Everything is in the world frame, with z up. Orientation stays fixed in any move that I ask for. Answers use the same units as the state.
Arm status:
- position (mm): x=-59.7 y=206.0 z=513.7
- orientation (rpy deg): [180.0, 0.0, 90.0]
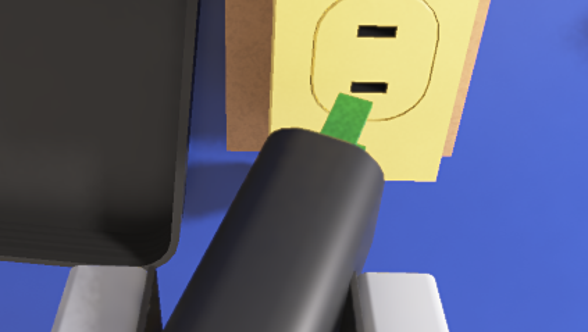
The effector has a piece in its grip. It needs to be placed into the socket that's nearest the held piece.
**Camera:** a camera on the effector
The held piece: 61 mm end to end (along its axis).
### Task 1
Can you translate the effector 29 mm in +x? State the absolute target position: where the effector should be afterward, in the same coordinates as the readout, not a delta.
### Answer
x=-30.7 y=206.0 z=513.7

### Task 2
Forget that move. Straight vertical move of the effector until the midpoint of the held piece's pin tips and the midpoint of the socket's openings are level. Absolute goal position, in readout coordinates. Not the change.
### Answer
x=-59.7 y=206.0 z=502.1
